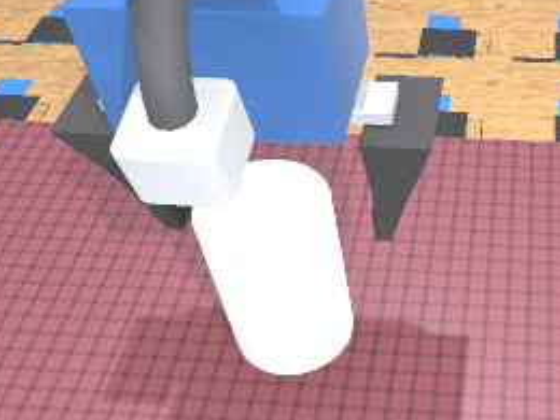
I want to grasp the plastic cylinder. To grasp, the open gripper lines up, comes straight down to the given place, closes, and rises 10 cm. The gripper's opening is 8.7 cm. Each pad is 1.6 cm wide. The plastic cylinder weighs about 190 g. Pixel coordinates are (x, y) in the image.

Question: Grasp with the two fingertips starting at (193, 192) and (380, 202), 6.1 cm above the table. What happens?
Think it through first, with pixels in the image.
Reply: Way in: clear.
The fingers overlap it by 2.2 cm from their tips.
They meet a corner or a slope.
That's too steep for friction to hold.
Answer: It slips out of the fingers as they lift.
